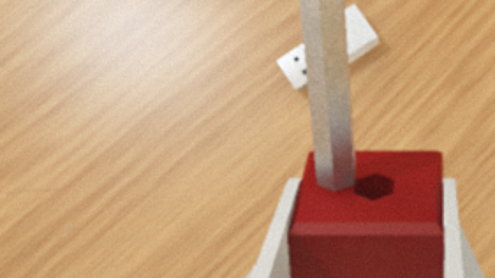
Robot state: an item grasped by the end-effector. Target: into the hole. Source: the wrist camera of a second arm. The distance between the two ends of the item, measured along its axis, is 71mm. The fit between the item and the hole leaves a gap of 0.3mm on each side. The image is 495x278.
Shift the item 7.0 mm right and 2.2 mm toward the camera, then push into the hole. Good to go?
No. Swing the item's back end 6 deg away from the camera, pivoting on its tip. Then make that move, and slide it straight in.
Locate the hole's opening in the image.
(374, 186)
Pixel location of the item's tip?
(337, 179)
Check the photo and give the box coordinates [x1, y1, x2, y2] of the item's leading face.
[320, 167, 353, 191]
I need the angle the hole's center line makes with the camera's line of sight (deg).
54 deg
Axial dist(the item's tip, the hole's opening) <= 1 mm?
yes
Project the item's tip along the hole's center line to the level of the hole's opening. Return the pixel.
(337, 182)
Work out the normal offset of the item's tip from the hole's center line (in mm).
7.3 mm
